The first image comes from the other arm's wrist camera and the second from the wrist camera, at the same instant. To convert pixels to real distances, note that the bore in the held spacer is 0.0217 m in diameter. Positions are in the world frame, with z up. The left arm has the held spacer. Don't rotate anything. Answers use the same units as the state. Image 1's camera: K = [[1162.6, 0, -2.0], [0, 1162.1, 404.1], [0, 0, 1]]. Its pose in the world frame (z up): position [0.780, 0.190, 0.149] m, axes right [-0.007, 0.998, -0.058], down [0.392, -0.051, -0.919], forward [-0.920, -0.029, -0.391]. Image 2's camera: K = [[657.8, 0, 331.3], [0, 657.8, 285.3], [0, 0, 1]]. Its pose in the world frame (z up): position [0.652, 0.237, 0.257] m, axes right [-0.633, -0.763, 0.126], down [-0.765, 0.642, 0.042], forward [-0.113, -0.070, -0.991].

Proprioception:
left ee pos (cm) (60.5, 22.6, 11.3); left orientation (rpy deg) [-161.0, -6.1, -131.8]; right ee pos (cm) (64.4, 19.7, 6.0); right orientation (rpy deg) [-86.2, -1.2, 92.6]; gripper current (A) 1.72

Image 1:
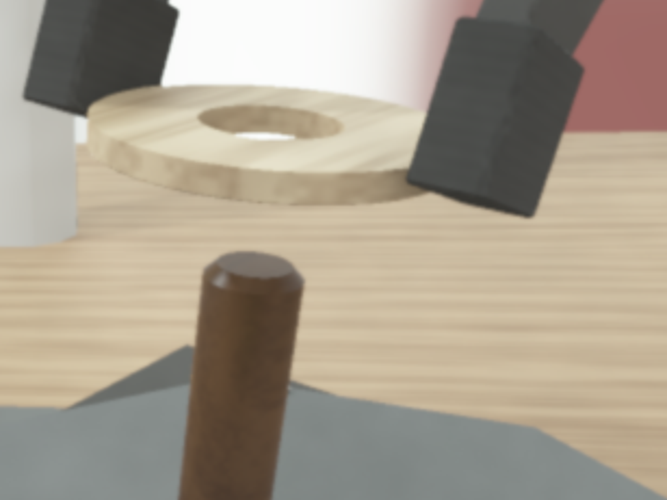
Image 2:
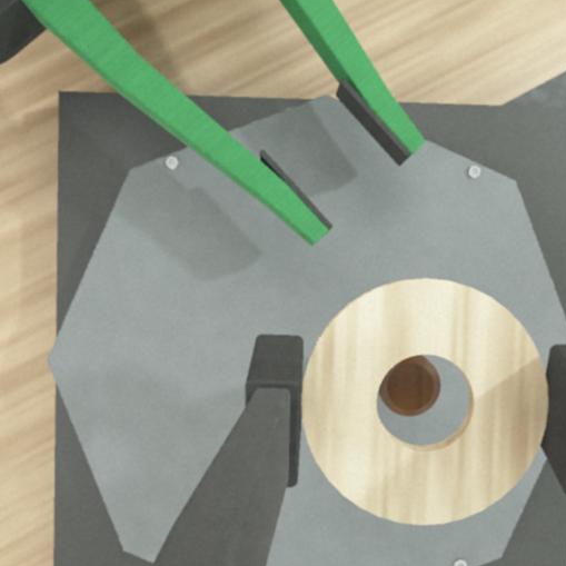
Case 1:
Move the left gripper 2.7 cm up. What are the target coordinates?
(60.5, 22.6, 14.0)
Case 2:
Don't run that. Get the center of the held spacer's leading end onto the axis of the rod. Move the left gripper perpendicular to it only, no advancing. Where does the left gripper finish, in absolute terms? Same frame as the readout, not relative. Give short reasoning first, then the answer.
Now at (60.5, 22.6, 11.3)
Move by (-0.1, 0.1, 0.0)
x: 60.5 - 0.1 = 60.4
y: 22.6 + 0.1 = 22.7
z: 11.3 + 0.0 = 11.3
Answer: (60.4, 22.7, 11.3)
